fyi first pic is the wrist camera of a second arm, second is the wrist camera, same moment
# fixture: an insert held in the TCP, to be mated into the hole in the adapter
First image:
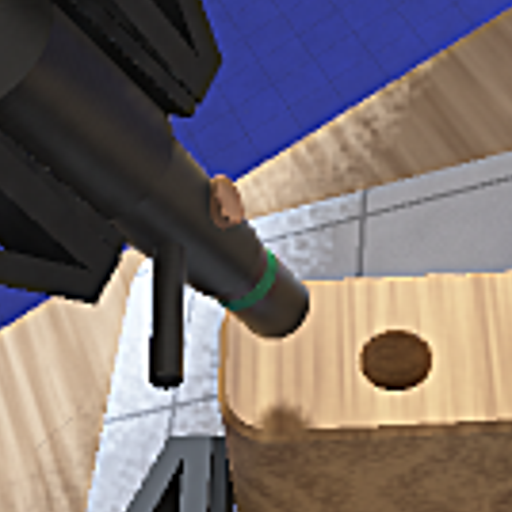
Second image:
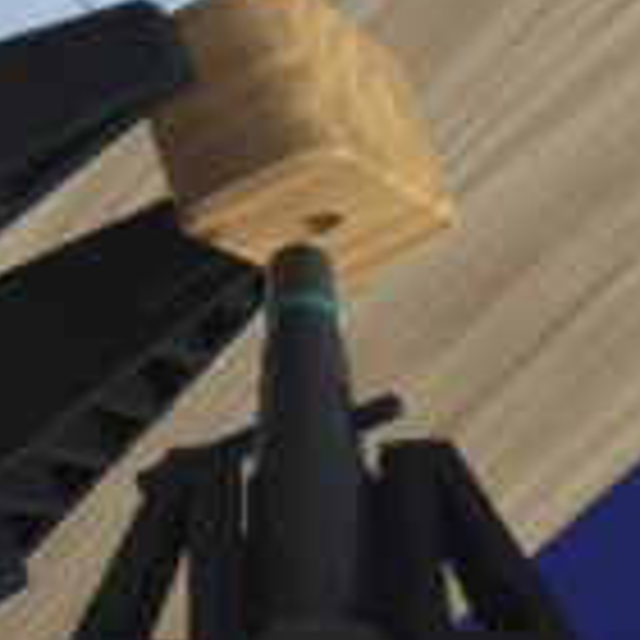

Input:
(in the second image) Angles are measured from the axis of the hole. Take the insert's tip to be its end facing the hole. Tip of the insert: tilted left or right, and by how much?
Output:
Right by 11.7°

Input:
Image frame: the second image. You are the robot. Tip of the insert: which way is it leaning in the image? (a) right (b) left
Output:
a

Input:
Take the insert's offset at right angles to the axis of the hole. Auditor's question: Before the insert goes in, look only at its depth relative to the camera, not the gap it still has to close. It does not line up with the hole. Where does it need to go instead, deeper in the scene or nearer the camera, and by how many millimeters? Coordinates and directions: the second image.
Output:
Deeper in the scene, 8.1 mm

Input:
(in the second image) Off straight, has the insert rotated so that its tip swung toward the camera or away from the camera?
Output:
Away from the camera

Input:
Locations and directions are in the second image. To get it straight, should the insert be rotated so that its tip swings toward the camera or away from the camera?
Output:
Toward the camera

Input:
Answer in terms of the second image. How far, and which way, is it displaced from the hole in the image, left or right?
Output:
1.6 mm left
